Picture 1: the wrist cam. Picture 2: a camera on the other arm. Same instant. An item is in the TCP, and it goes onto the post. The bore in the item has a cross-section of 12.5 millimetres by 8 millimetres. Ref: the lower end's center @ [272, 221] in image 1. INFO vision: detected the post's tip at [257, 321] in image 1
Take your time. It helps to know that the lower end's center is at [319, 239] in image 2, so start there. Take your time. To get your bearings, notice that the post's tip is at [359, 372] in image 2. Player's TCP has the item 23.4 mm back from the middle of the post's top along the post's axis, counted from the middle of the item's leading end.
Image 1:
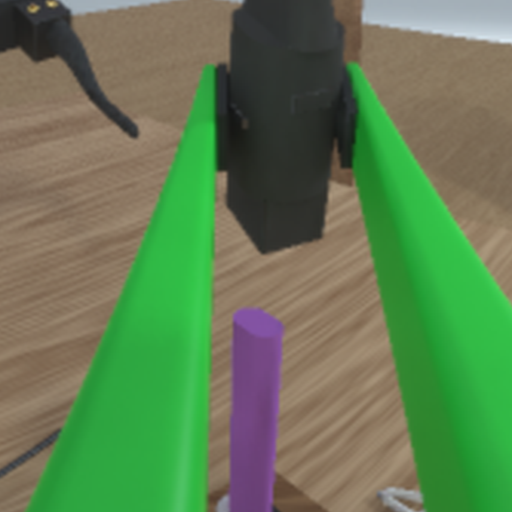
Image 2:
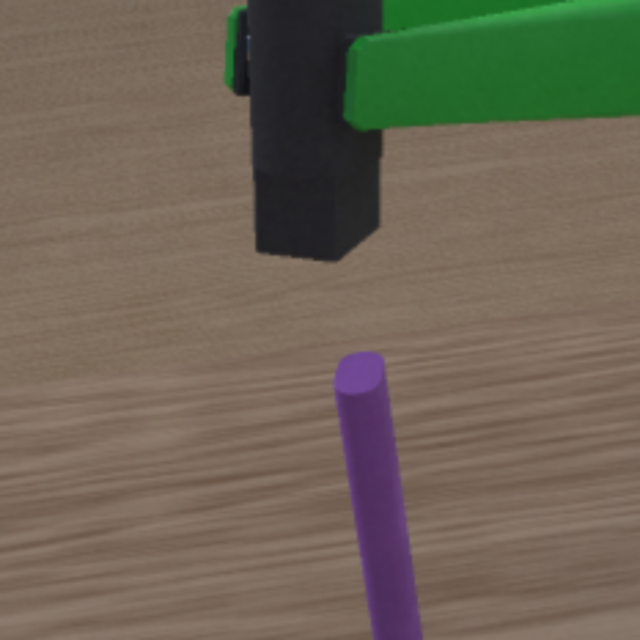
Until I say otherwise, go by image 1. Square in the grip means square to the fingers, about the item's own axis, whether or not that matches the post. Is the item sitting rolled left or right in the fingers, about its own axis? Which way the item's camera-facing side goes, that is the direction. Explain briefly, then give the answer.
Across its lower end, its midline runs from [241, 229] to [303, 213]
Square in the fingers, that would run from [238, 221] to [306, 221]
So it's rolled about 23° right
Final answer: Right
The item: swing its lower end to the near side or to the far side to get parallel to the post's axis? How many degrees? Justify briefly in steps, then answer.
If it were straight, the item would be seen about 62° from end-on
It's seen about 52° from end-on
Its rear end leans 62 - 52 = 10° to the near side, so its lower end points to the far side
Final answer: Near side, 10°
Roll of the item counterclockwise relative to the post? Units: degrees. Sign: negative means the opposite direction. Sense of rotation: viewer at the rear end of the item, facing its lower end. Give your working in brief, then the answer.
Across its lower end, its midline runs from [241, 229] to [303, 213]
Matched to the post, that would run from [246, 233] to [298, 209]
So it's rolled about 14° clockwise
Final answer: -14
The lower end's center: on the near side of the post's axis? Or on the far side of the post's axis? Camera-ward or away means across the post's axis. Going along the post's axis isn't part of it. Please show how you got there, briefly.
Image 1: lower end at [272, 221], post at [257, 321]
Image 2: lower end at [319, 239], post at [359, 372]
Let g be the gap along the axis, d the offset away from image 1's camera, and s the offset to the right in image 1
s ≈ 2.3 mm
In image 1 it looks 20.2 mm out along the axis: 0.81 g + 0.58 d - 0.01 s = 20.2
In image 2 it looks 20.2 mm out along the axis: 0.85 g - 0.32 d + 0.42 s = 20.2
Solving: g = 23.4 mm, d = 2.1 mm
Final answer: Far side
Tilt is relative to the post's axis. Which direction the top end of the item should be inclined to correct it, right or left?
It should be inclined to the left.
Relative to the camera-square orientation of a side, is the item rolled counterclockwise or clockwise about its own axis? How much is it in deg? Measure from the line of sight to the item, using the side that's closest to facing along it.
Counterclockwise, 29°
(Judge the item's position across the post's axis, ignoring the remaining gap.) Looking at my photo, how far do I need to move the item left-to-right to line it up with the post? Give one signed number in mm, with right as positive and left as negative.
-2.3 mm
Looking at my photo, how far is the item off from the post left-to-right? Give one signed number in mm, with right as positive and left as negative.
+2.3 mm
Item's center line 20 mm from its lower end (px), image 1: [279, 137]
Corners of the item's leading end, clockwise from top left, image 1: [224, 203], [283, 190], [324, 239], [261, 256]
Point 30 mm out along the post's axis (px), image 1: [261, 196]
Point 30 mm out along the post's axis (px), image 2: [333, 199]
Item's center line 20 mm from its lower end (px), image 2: [317, 108]
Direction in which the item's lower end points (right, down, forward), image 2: [-0.01, 0.96, 0.29]
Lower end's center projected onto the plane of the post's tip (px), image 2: [340, 373]
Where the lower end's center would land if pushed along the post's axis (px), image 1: [269, 316]
